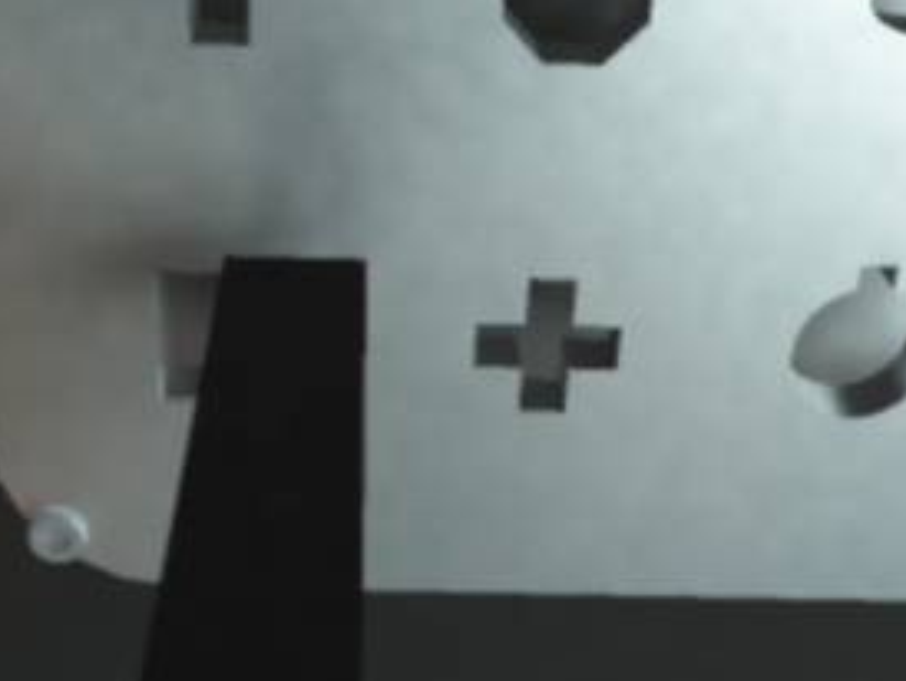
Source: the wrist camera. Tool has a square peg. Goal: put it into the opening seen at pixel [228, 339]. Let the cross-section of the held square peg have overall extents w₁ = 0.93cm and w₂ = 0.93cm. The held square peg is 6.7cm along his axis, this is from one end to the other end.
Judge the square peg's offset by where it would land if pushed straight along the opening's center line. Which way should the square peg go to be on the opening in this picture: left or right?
left
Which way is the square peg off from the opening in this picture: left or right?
right
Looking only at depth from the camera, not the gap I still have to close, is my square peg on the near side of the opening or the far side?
It's on the near side.
